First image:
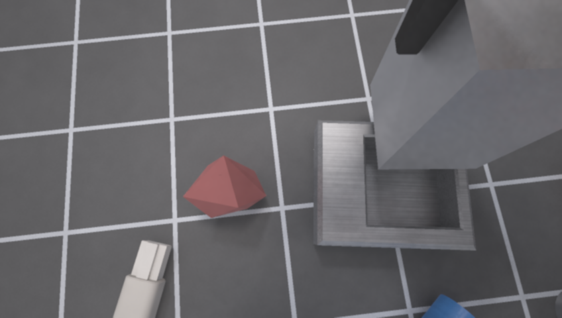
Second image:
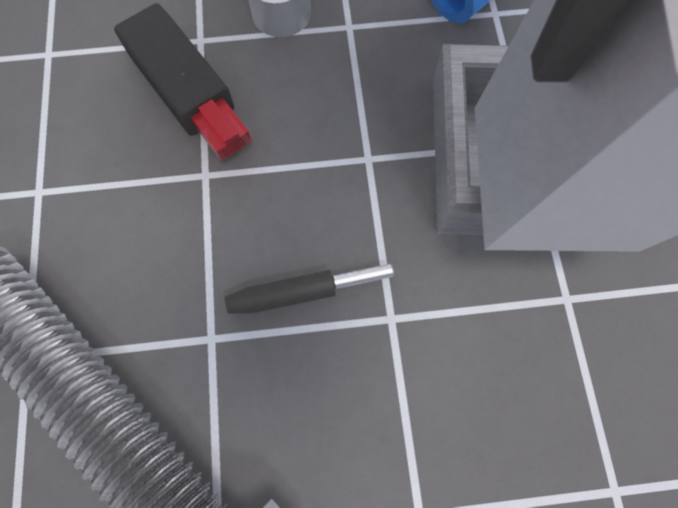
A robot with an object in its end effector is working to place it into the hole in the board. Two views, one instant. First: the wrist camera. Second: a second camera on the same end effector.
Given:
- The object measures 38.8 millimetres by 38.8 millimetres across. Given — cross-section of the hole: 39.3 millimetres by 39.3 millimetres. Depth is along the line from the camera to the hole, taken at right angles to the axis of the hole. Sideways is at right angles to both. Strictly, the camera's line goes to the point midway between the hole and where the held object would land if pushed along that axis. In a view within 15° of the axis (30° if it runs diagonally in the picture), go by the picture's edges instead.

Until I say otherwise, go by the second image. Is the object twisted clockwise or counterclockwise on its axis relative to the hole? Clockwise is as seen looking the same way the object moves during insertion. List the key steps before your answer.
Across its leading end, its midline runs from (547, 109) to (562, 250)
Matched to the hole, that would run from (549, 109) to (559, 250)
So it's rolled about 2° counterclockwise
Answer: Counterclockwise
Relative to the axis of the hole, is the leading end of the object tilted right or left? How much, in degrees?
4 degrees left
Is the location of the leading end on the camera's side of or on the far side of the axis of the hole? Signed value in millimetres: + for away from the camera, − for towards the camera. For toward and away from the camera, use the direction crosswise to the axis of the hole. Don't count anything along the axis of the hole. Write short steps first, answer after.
The second image: leading end at (554, 177), hole at (536, 124)
The first image: leading end at (420, 124), hole at (411, 180)
Let g be the gap along the axis, d the offset away from the second image's camera, and s the offset to the right in the second image
s ≈ 12.4 mm
In the second image it looks -9.0 mm out along the axis: 0.61 g + 0.79 d - 0.05 s = -9.0
In the first image it looks 13.2 mm out along the axis: 0.42 g - 0.79 d - 0.45 s = 13.2
Solving: g = 10.1 mm, d = -18.4 mm
Answer: -18.4
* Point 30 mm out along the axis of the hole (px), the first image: (447, 165)
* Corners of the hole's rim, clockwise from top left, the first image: (365, 136), (452, 138), (461, 227), (368, 224)
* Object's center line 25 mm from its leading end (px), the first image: (449, 95)
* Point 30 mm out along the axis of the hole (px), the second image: (583, 53)
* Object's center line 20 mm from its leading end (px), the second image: (594, 141)
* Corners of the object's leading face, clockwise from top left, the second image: (474, 108), (618, 111), (639, 251), (484, 249)
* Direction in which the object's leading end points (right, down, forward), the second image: [-0.04, 0.25, 0.97]
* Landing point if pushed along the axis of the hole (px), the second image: (539, 194)
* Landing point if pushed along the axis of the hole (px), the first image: (410, 132)
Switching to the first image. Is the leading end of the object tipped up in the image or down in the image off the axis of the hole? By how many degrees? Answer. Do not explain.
4 degrees down
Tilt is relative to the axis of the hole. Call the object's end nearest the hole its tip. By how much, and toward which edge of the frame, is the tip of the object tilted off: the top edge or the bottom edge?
4° toward the bottom edge
